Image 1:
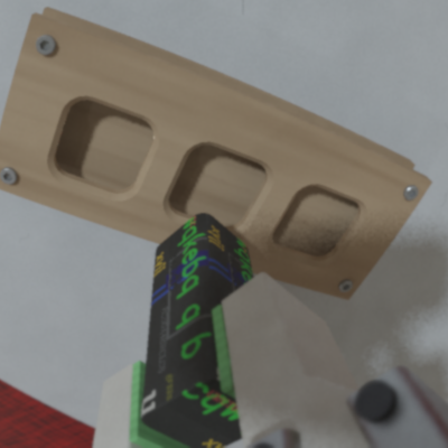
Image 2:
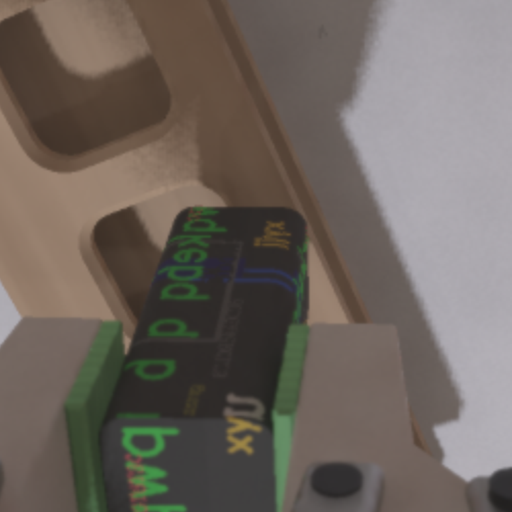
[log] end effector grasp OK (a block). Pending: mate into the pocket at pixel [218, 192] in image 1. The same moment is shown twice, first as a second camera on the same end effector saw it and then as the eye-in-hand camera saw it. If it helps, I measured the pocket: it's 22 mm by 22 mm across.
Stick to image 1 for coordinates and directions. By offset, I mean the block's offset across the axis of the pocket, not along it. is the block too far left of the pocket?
yes
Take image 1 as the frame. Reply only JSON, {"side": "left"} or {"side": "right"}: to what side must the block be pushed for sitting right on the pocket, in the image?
{"side": "right"}
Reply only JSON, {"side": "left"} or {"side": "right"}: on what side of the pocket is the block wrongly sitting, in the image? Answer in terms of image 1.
{"side": "left"}
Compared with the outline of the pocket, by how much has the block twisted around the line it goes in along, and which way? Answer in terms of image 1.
Clockwise, 22°.
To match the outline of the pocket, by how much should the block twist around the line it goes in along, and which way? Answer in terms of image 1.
Anticlockwise, 22°.
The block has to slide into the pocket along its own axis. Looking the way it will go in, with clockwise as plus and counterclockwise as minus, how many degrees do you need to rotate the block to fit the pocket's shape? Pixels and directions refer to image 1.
-22°
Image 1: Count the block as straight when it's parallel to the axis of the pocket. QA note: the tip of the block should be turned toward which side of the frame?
Left
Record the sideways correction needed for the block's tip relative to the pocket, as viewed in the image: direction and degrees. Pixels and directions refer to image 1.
Left, 2°
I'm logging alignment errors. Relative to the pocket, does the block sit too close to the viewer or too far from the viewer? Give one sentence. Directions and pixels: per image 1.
It sits too far from the viewer.
